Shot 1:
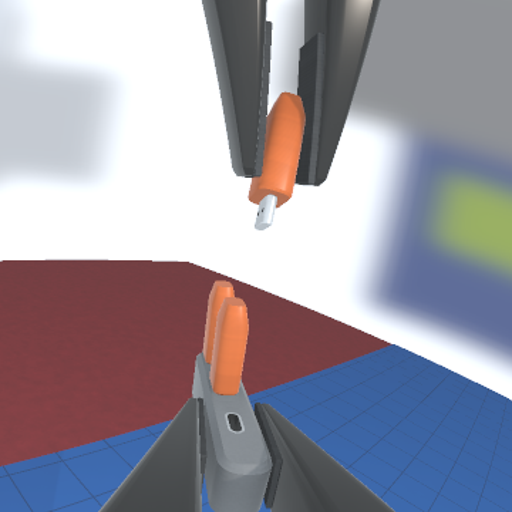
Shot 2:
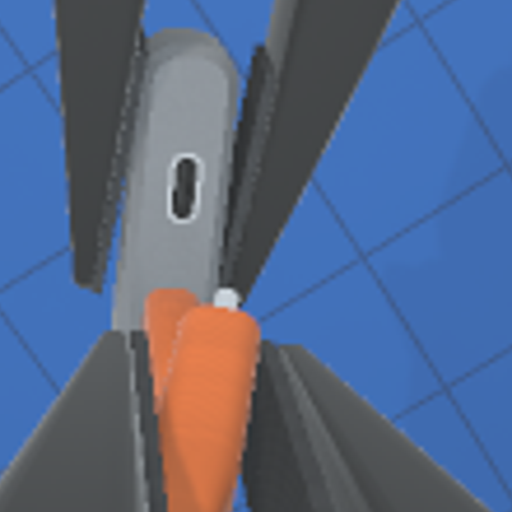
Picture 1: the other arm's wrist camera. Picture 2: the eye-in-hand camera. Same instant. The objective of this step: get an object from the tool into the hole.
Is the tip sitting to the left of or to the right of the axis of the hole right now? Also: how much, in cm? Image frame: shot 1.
left, 0.03 cm

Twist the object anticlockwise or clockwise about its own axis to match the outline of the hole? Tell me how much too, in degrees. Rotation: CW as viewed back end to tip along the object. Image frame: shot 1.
0 deg

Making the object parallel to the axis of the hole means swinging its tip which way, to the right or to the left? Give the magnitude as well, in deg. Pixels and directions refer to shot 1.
right, 5 deg

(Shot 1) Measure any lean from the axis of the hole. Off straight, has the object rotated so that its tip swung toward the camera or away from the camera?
Toward the camera
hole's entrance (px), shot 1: [234, 422]
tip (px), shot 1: [262, 227]
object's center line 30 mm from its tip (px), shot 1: [284, 116]
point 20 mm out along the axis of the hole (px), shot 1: [246, 354]
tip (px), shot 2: [223, 318]
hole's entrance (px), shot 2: [184, 188]
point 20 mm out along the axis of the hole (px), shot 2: [196, 230]
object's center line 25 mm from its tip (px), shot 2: [190, 483]
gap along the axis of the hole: 5.16 cm
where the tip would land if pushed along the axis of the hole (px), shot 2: [186, 188]
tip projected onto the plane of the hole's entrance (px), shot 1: [233, 422]
